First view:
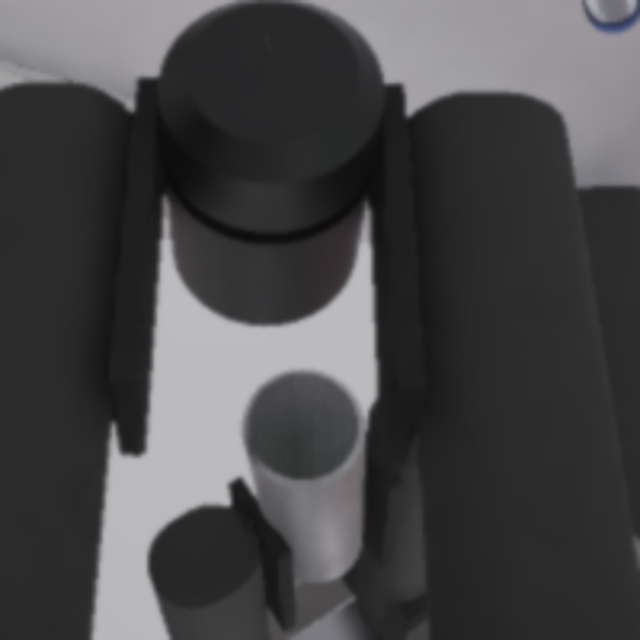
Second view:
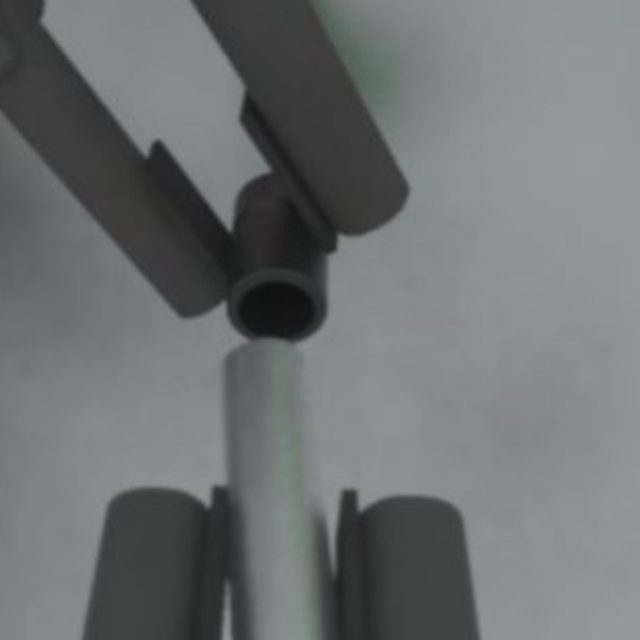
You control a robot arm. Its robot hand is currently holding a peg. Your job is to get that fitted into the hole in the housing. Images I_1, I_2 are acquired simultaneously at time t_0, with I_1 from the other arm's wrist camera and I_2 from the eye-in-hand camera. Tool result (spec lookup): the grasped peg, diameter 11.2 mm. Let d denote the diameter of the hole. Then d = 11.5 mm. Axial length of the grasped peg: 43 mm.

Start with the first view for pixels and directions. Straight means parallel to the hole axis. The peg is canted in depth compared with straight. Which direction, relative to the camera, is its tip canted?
Toward the camera
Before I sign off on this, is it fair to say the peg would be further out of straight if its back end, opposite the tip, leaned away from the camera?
Yes
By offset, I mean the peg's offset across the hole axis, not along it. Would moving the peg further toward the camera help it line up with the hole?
No
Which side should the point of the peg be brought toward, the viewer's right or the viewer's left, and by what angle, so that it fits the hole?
The viewer's right, 4°
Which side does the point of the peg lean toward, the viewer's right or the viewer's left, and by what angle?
The viewer's left, 4°
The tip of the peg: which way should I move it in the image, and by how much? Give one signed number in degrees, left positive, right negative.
-4°
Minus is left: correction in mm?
-4.5 mm
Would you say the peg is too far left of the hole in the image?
No
